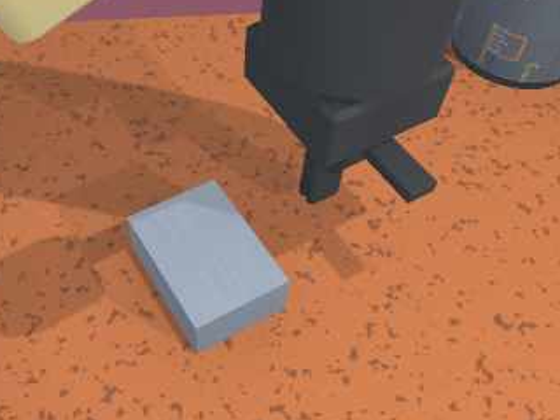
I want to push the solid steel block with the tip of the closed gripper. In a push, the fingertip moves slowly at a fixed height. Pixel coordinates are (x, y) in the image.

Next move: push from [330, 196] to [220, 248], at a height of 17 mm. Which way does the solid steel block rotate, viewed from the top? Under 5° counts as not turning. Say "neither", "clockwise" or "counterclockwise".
neither

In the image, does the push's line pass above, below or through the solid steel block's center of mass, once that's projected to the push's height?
Through it

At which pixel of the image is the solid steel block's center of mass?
[206, 263]

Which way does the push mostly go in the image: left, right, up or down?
left
